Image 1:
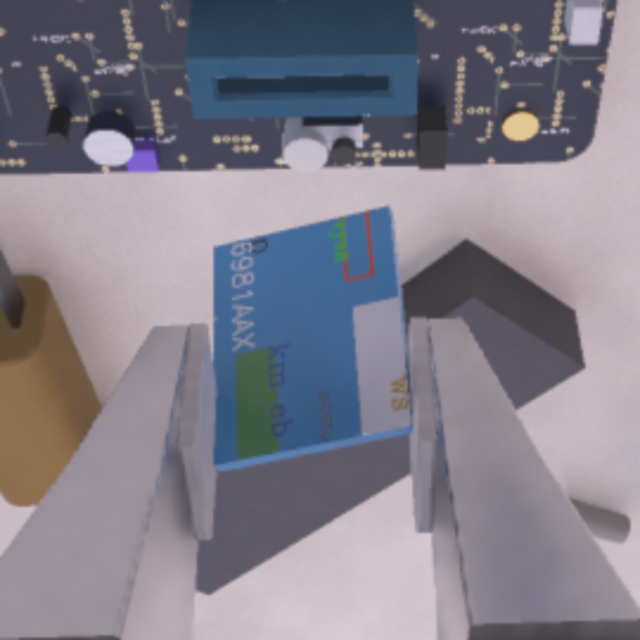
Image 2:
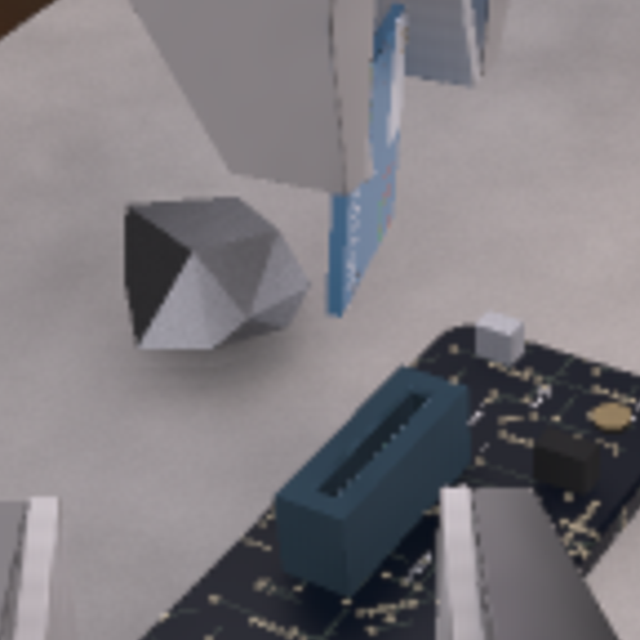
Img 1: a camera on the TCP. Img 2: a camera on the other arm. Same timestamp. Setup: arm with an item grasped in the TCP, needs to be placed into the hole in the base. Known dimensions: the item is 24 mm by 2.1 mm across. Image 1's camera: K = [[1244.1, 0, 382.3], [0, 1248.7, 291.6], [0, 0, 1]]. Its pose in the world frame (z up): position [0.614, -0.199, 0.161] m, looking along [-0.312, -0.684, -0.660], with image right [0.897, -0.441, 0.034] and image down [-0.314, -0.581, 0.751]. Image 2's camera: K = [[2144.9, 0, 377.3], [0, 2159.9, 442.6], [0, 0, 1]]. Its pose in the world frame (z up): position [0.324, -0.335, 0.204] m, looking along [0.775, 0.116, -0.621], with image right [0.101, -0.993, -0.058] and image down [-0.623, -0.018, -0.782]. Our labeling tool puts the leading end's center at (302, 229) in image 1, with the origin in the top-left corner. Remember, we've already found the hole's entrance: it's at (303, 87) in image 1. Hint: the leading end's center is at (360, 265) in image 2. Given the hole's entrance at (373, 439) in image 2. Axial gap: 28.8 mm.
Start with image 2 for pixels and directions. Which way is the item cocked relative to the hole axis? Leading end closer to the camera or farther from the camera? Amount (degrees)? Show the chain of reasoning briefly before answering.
Leading end at (360, 265)
30 mm back along its center line: (373, 62)
If it were straight, that would be at (344, 59)
The difference has a component of 3.3 px closer to the camera
At about 3.97 px/mm, that's 3.3 / 3.97 = 0.8 mm
Its tail end leans asin(0.8 / 30) = 2° that way, so its leading end points farther from the camera
Answer: farther, 2°

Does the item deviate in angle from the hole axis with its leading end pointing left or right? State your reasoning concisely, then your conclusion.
Leading end at (360, 265)
30 mm back along its center line: (373, 62)
If it were straight, that would be at (344, 59)
The difference has a component of 27.9 px right
At about 8.19 px/mm, that's 27.9 / 8.19 = 3.4 mm
Its tail end leans asin(3.4 / 30) = 7° that way, so its leading end points left
Answer: left

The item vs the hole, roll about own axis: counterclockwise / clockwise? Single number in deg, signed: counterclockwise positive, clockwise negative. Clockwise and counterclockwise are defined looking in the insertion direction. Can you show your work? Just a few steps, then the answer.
Across its leading end, its midline runs from (352, 264) to (368, 267)
Matched to the hole, that would run from (353, 262) to (367, 268)
So it's rolled about 16° counterclockwise
Answer: 16

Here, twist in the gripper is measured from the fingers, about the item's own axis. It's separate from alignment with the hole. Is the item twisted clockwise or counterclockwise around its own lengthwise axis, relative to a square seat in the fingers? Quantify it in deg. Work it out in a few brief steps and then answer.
Across its leading end, its midline runs from (352, 264) to (368, 267)
Square in the fingers, that would run from (353, 262) to (367, 268)
So it's rolled about 16° counterclockwise
Answer: counterclockwise, 16°
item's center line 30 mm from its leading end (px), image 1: (312, 433)
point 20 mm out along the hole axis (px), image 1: (302, 183)
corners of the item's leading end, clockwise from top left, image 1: (213, 245), (389, 204), (393, 213), (219, 254)
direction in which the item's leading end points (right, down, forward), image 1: [-0.08, -0.82, 0.57]
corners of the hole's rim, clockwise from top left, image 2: (410, 388), (428, 394), (333, 493), (315, 486)
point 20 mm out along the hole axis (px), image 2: (364, 321)
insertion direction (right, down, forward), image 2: [0.06, 0.78, 0.62]
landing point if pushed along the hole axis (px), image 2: (373, 438)
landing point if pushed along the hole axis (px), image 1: (304, 87)

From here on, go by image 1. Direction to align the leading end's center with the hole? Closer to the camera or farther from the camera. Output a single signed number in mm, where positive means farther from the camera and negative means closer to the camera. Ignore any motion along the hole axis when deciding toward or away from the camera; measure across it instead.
0.1

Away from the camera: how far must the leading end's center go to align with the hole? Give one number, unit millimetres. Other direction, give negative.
0.1
